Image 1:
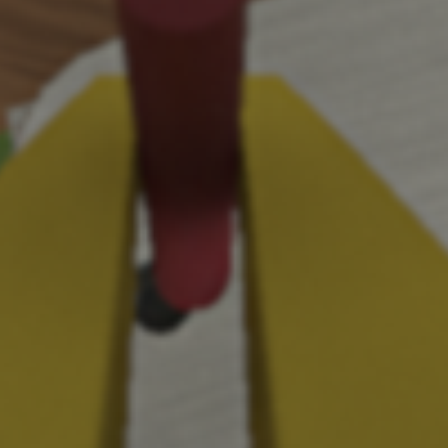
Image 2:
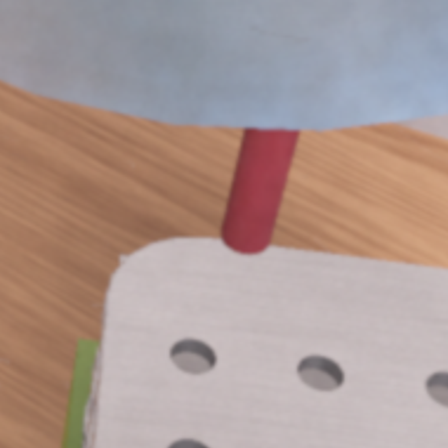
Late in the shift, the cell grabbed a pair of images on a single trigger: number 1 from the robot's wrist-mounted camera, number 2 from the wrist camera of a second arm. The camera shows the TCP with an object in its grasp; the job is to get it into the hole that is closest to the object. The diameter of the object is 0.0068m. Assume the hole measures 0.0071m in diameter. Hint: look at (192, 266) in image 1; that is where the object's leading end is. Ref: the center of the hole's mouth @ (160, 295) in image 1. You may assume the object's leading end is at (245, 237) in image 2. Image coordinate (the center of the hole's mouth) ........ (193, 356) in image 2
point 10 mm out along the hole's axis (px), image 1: (158, 275)
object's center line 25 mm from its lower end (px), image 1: (190, 196)
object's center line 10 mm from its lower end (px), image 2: (259, 181)
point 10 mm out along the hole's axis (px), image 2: (204, 311)
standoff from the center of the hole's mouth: 29.0 mm
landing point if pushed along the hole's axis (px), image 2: (208, 376)
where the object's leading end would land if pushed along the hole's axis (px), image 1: (191, 326)
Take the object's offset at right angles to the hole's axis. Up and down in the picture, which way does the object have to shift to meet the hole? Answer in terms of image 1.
Up
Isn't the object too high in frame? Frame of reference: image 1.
No
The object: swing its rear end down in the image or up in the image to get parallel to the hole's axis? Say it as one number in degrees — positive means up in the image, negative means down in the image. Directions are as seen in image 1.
0
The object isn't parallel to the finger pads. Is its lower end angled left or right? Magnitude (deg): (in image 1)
1 deg right
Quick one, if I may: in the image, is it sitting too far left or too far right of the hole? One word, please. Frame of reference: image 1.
right
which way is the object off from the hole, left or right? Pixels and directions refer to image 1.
right
